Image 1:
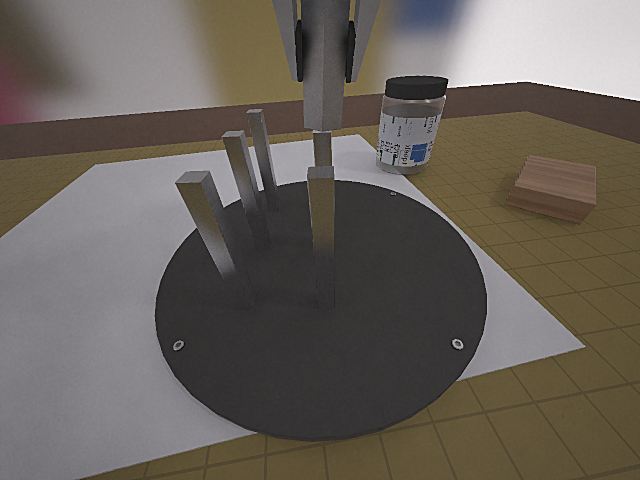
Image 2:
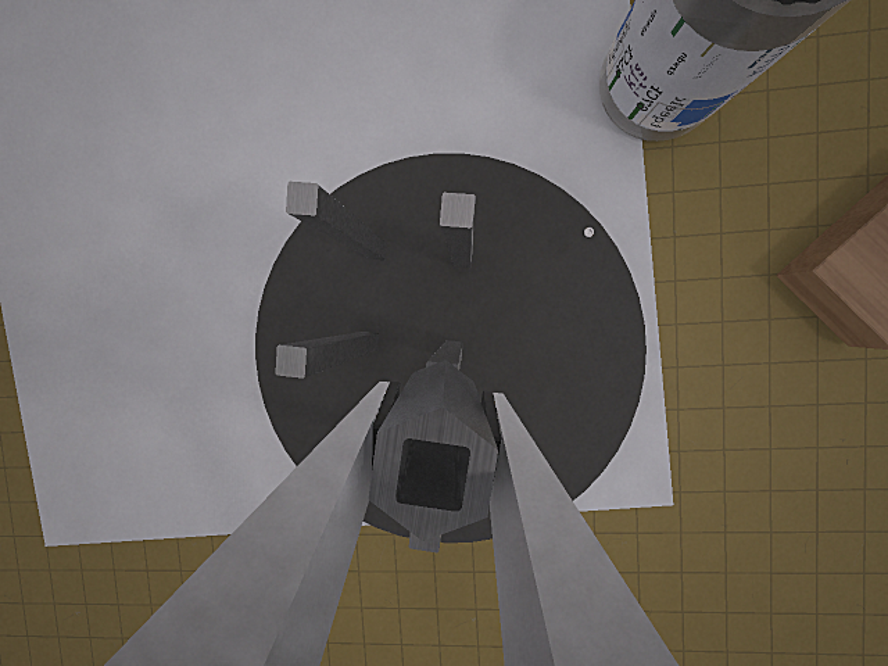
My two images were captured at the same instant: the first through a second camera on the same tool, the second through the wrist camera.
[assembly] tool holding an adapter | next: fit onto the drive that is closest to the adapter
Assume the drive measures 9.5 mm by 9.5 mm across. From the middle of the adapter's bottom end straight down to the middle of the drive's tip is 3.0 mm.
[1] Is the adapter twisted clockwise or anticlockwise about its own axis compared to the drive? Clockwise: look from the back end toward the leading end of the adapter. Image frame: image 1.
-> Clockwise
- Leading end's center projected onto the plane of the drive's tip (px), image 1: (323, 132)
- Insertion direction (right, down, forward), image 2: [0.08, -0.06, 1.00]
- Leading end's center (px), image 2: (440, 394)
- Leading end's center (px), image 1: (323, 125)
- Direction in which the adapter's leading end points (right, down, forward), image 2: [0.02, -0.07, 1.00]

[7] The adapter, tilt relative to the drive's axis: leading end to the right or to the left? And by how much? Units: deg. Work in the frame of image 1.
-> 4° left

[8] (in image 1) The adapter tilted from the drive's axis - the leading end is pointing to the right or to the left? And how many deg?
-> 4° left
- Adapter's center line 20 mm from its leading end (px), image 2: (438, 416)
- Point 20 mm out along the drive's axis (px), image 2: (433, 395)
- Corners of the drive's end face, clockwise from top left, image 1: (313, 127), (331, 126), (331, 132), (312, 133)
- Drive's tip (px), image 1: (322, 129)
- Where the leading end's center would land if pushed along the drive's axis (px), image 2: (441, 391)
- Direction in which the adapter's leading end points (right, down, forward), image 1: [-0.02, 0.75, 0.66]

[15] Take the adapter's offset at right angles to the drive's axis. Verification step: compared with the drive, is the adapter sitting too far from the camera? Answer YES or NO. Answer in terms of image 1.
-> NO
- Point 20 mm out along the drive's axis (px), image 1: (320, 83)
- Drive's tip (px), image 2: (440, 378)
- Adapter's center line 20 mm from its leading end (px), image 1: (324, 76)
